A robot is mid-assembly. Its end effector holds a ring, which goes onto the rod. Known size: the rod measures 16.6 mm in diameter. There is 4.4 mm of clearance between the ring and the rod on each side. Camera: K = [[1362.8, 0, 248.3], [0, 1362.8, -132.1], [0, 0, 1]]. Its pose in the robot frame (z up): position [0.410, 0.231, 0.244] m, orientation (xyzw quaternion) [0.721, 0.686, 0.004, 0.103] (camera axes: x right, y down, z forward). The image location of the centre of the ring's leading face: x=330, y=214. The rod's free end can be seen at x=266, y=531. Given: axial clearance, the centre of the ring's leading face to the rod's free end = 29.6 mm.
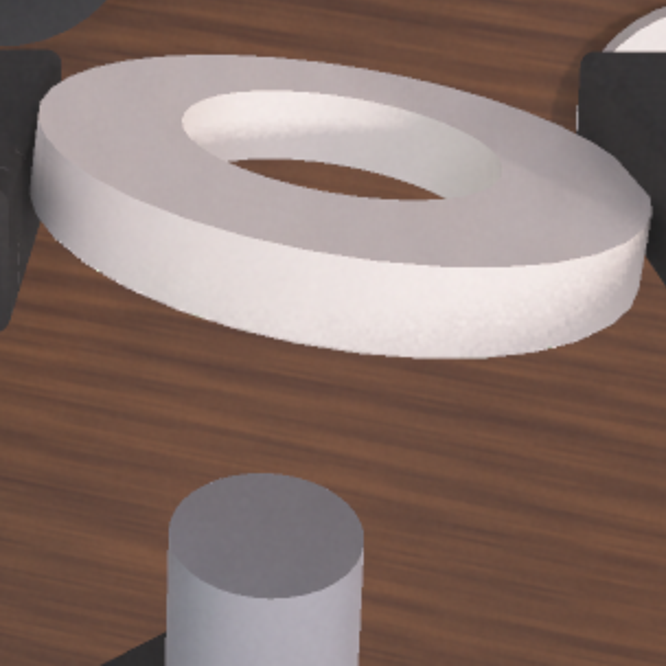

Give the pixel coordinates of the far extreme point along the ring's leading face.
x=328, y=126

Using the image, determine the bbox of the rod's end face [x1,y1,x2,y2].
[169, 473, 364, 598]

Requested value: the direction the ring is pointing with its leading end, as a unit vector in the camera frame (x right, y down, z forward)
[-0.13, 0.98, 0.11]

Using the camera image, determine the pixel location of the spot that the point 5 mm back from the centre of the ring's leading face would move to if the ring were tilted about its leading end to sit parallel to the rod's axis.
x=333, y=154

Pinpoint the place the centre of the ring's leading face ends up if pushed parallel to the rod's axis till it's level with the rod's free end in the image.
x=315, y=550

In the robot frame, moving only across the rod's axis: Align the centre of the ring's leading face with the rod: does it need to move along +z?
no

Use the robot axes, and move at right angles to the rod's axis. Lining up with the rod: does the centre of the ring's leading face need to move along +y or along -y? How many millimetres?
4.3 mm -y

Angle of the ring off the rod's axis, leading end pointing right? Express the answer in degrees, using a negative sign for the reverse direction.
-6

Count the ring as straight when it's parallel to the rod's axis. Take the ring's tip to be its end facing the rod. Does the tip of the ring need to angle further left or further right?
Further right

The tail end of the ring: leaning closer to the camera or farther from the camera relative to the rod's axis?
farther

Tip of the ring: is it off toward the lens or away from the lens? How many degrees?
Toward the lens, 3°

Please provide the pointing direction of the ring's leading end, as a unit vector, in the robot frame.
[0.98, -0.19, 0.06]

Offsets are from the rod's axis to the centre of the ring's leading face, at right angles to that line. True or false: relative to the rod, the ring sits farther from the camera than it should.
False

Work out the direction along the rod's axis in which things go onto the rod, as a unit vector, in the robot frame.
[1.00, -0.09, 0.00]
